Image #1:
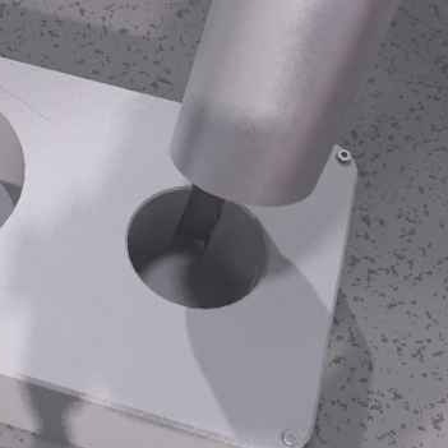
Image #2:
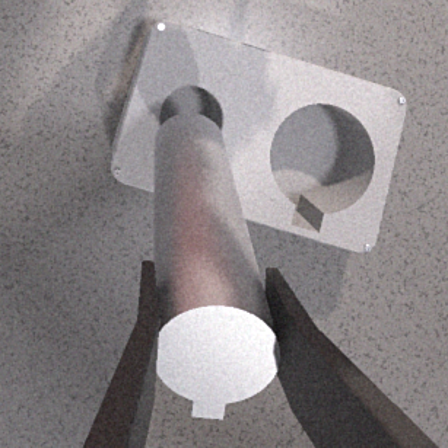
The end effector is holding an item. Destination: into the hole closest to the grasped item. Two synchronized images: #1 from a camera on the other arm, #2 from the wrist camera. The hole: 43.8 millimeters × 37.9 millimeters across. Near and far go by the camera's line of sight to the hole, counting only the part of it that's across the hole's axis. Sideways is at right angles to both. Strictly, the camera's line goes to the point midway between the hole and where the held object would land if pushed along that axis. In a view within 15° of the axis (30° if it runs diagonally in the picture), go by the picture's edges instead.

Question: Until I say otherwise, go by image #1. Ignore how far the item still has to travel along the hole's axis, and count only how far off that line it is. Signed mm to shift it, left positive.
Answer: 1.5 mm
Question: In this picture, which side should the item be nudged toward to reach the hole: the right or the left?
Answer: It should be nudged toward the left.
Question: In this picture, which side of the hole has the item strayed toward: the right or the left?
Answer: It has strayed toward the right.
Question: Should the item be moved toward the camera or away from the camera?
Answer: toward the camera
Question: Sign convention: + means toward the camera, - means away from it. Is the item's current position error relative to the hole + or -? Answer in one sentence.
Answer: The error is -.
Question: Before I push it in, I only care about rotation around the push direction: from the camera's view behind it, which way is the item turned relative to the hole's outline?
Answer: Counterclockwise
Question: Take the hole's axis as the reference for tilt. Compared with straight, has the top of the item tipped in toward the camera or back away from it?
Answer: It has tipped 20 degrees back away from the camera.
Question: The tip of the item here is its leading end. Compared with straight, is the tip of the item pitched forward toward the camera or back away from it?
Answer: The tip is pitched forward toward the camera.
